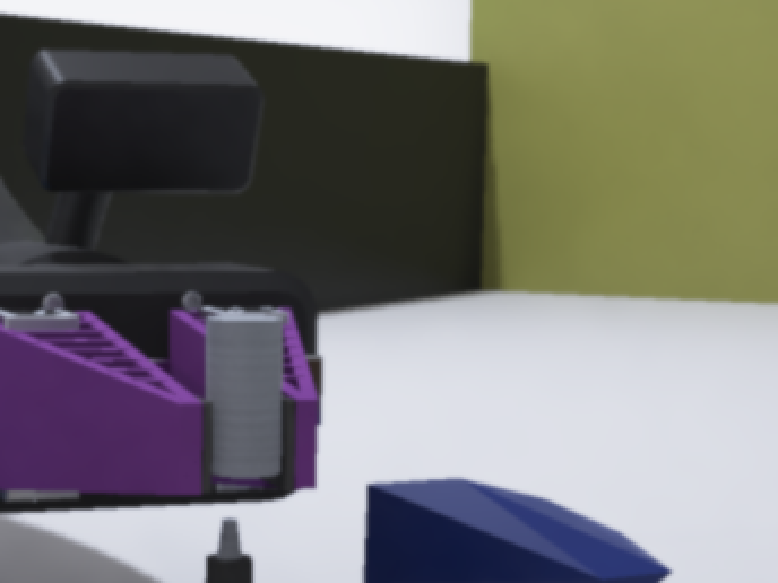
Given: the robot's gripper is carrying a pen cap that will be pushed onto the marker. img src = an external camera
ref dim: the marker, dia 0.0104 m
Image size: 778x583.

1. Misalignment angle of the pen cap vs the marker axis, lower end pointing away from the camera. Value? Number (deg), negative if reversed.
-0.1

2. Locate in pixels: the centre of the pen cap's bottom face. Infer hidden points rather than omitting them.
(242, 472)

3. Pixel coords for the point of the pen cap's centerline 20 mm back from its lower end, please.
(244, 371)

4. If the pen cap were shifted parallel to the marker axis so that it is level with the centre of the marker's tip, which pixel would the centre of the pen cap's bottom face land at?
(242, 524)

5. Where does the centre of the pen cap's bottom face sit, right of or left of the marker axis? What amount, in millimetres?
2.5 mm right

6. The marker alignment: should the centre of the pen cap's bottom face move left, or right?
Left

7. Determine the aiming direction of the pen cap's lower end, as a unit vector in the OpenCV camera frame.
[-0.01, 0.99, 0.17]

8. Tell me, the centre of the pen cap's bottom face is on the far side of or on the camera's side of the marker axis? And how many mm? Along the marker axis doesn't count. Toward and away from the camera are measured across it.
Hard to tell from this view: probably between 14.0 mm to the camera's side and 3.0 mm to the camera's side. I'd look again from closer, or from another side.

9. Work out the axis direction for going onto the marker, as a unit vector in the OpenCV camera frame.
[-0.01, 0.99, 0.17]

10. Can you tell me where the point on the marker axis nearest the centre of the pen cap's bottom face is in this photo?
(230, 467)

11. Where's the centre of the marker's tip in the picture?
(229, 519)
